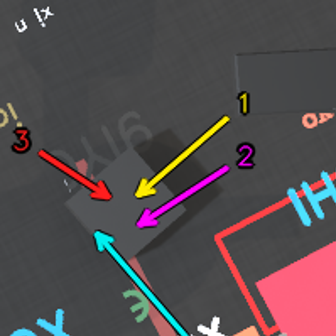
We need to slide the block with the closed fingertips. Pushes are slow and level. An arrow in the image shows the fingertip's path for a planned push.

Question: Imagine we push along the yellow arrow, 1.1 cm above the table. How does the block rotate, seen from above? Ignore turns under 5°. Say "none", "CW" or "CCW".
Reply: none
